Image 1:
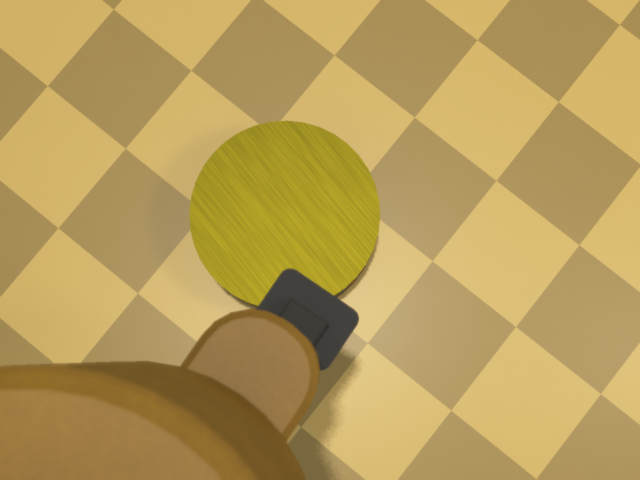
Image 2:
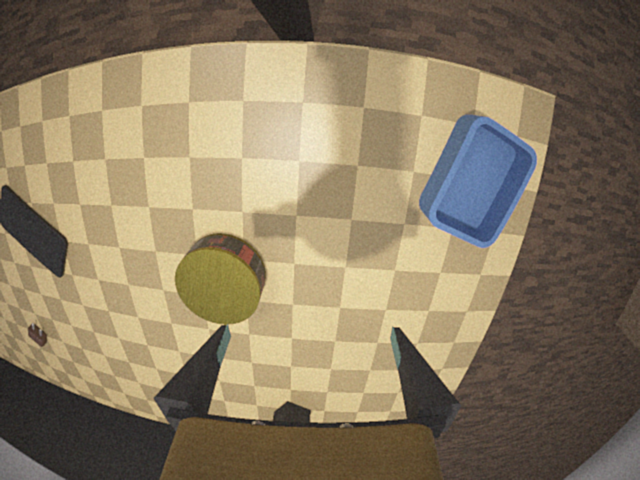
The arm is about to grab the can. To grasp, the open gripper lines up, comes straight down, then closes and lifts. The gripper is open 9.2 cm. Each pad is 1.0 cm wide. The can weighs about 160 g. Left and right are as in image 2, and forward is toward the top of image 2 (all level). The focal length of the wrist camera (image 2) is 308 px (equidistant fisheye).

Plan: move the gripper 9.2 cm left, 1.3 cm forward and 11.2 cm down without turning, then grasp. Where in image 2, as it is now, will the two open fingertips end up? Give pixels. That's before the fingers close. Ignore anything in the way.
(167, 231) and (261, 230)

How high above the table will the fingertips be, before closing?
2.0 cm

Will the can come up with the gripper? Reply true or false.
false
